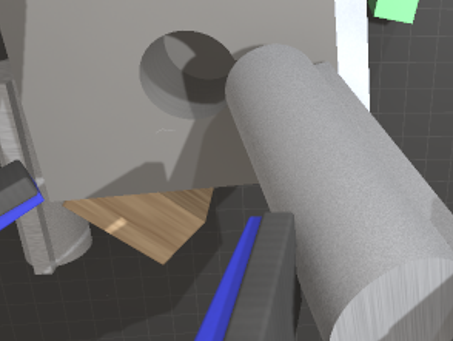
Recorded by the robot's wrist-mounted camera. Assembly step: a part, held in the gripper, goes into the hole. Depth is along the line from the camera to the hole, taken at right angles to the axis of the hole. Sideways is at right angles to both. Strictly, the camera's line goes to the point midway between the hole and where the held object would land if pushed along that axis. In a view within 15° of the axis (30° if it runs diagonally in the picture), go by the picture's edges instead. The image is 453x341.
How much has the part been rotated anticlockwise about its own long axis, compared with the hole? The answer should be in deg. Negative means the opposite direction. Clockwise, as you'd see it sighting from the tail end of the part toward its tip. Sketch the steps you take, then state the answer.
Across its tip, its midline runs from (218, 101) to (323, 73)
Matched to the hole, that would run from (217, 97) to (323, 77)
So it's rolled about 5° anticlockwise
Answer: 5
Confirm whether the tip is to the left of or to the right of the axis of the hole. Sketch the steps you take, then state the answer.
Tip at (272, 87), hole at (189, 76)
Gap along the axis ≈ 7.0 mm
Pushed straight in, it lands at (273, 78)
Its miss has a component of 80.7 px to the right
Scale that way ≈ 3.5 px/mm
Offset = 80.7 / 3.5 = 23.1 mm
Answer: right
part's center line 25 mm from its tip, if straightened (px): (268, 125)
